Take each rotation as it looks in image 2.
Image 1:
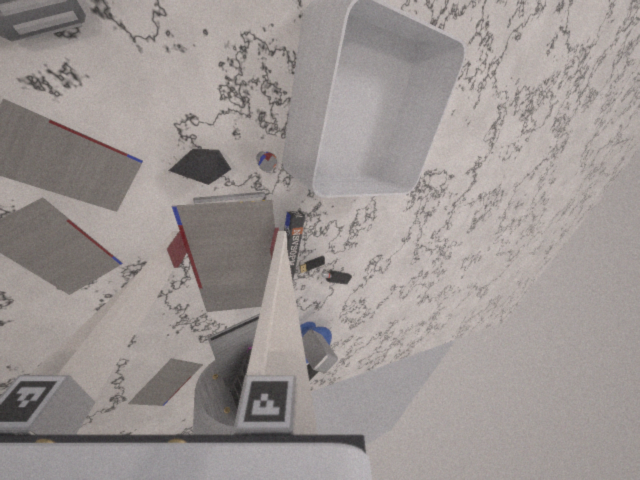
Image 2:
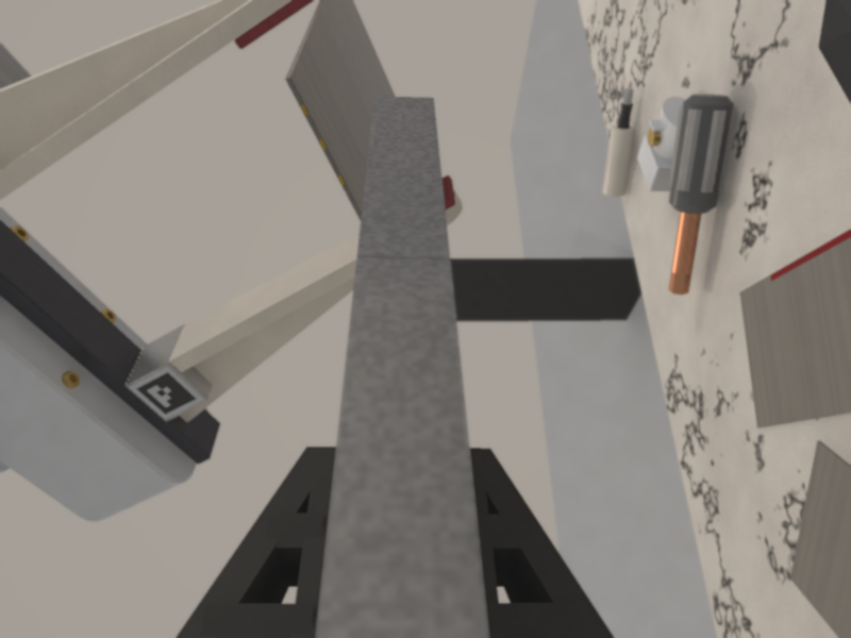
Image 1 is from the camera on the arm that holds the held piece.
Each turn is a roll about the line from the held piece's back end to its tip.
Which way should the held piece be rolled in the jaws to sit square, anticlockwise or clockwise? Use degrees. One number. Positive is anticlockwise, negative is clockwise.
8
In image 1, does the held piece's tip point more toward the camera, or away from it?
away
